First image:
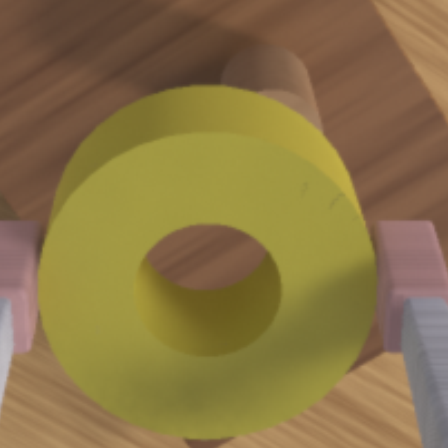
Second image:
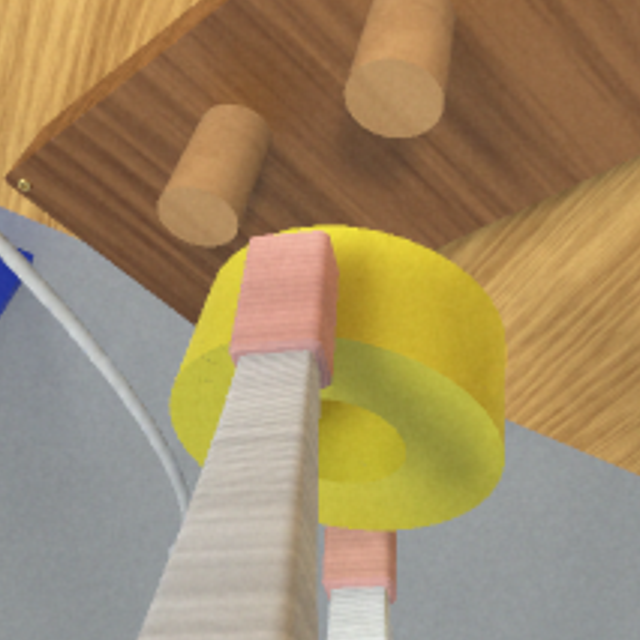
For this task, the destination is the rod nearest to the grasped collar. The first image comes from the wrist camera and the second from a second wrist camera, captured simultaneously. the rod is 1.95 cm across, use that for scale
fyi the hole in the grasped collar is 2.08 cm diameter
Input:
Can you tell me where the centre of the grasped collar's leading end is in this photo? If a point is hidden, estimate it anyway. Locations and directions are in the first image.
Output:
[205, 229]
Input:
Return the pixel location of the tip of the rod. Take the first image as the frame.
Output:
[272, 138]
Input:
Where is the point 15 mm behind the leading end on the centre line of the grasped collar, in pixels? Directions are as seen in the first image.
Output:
[207, 276]
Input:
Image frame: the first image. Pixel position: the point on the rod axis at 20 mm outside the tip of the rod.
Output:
[278, 178]
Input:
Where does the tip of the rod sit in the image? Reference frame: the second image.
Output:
[393, 99]
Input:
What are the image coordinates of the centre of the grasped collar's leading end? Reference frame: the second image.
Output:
[354, 331]
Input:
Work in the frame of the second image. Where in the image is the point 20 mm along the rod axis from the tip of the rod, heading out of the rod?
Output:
[378, 168]
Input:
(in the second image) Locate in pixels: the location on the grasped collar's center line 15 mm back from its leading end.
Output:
[338, 416]
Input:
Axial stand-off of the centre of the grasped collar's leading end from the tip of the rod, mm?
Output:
44.8 mm
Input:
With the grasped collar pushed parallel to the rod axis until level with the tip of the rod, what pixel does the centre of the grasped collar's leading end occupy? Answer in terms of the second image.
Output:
[393, 149]
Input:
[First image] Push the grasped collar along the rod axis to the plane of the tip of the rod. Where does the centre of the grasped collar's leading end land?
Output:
[205, 129]
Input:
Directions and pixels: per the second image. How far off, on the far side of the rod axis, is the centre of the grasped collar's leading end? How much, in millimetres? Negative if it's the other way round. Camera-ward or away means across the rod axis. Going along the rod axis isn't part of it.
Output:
12.7
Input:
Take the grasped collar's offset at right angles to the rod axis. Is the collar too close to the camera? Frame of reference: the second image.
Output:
No.
